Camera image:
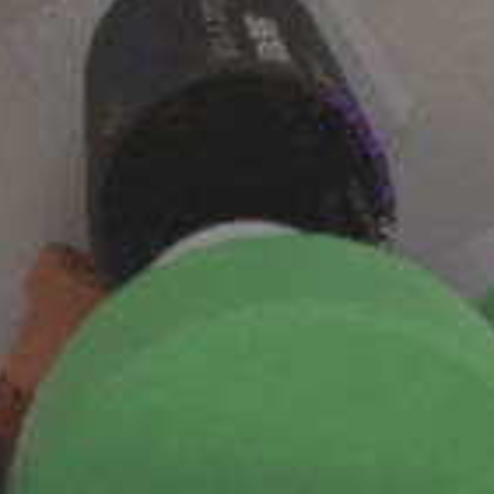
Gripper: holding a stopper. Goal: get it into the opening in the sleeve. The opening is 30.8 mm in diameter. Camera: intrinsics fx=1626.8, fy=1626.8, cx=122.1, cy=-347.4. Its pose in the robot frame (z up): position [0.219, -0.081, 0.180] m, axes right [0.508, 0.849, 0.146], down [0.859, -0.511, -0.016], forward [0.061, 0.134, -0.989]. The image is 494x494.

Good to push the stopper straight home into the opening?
No. Swing the stopper's tail end 5° further from the camera, pivoting on its leading end. Move the stopper 2.6 mm to the right and 5.2 mm nearer to the camera. Then push it straight in.
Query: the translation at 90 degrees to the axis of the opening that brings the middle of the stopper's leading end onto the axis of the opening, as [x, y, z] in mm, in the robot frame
[-4.2, 4.0, 0.5]
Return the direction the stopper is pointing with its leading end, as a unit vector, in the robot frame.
[0.08, 0.11, -0.99]
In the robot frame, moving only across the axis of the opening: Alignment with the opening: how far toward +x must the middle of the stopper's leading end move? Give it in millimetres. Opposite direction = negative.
-4.2
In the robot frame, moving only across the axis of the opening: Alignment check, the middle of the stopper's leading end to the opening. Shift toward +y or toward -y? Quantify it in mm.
4.0 mm +y
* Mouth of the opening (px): [242, 215]
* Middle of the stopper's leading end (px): [249, 357]
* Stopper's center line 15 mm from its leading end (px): [266, 428]
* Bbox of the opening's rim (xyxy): [100, 75, 383, 353]
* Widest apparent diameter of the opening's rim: 286 px
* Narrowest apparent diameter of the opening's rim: 278 px
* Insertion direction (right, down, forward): [-0.03, -0.05, 1.00]
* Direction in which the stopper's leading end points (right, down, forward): [-0.02, 0.03, 1.00]
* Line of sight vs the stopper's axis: 22°
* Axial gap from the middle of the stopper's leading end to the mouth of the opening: 20.2 mm
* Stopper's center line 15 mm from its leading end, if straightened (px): [268, 442]
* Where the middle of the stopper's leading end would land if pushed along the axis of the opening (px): [229, 266]
